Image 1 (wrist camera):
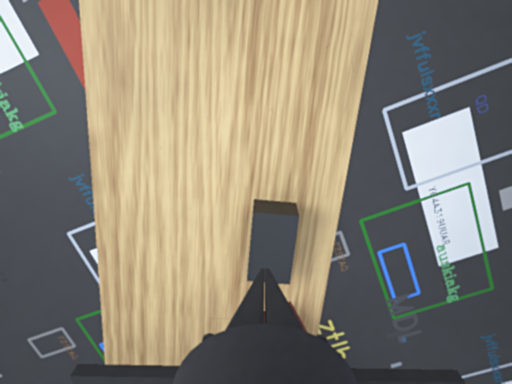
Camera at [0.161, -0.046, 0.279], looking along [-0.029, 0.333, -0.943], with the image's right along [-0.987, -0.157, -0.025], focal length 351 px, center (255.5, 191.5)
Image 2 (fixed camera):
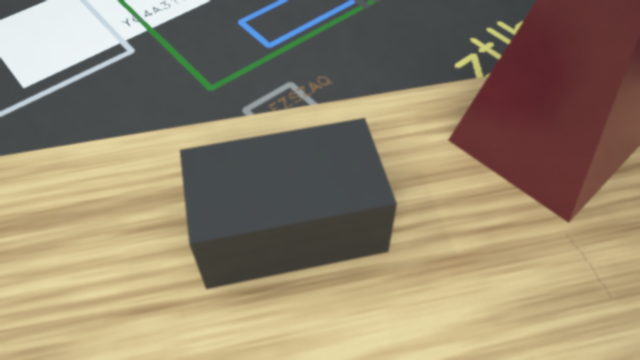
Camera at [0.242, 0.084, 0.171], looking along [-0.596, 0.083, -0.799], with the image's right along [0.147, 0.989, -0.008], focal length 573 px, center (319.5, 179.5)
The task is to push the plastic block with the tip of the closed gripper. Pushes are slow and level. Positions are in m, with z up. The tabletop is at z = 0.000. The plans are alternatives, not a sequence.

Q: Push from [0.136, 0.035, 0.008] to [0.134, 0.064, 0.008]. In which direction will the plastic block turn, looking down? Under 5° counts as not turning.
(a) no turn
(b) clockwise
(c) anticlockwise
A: a

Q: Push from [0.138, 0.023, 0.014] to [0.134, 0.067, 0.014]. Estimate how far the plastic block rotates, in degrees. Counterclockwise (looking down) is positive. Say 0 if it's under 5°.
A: 0
